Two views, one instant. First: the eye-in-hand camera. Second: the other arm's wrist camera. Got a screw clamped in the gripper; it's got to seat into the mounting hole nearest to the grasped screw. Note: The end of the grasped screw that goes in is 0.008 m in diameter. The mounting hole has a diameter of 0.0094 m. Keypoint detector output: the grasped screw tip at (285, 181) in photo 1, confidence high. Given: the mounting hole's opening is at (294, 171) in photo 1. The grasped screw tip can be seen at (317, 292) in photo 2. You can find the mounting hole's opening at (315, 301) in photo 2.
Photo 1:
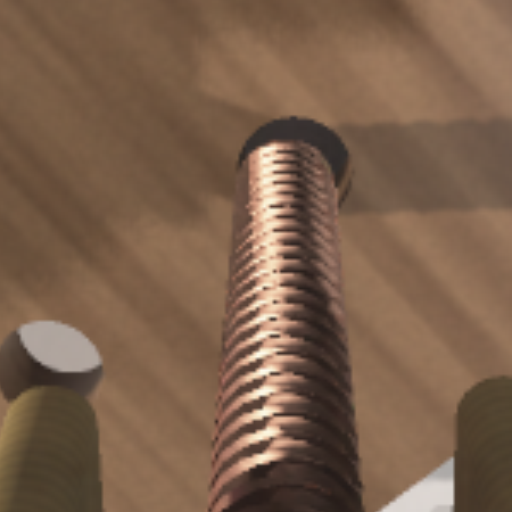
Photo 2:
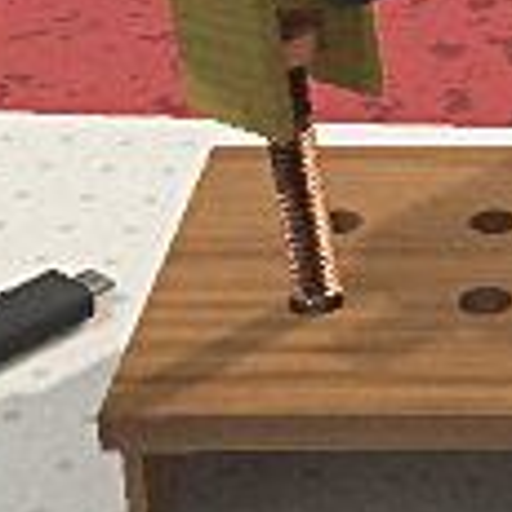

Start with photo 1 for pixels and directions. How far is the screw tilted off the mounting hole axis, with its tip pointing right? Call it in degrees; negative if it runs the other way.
-3
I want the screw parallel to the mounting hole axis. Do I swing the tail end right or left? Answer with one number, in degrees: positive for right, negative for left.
-3
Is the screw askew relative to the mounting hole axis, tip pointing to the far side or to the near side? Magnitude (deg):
Near side, 5°
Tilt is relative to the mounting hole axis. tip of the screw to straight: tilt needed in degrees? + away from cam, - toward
+5°
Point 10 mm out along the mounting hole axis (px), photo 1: (290, 237)
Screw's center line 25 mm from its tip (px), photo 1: (285, 438)
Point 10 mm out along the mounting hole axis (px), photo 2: (311, 248)
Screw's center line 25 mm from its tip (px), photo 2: (294, 154)
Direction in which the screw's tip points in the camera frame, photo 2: [0.08, 0.93, 0.35]
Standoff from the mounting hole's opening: 1 mm
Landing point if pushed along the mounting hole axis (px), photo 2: (317, 299)
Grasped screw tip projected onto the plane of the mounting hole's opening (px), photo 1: (286, 173)
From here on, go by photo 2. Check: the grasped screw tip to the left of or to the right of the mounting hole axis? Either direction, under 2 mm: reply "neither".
neither
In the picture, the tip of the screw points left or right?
right
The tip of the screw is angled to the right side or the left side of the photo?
It is angled to the right side.
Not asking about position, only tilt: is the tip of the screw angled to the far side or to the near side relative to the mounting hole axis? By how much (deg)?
Near side, 2°
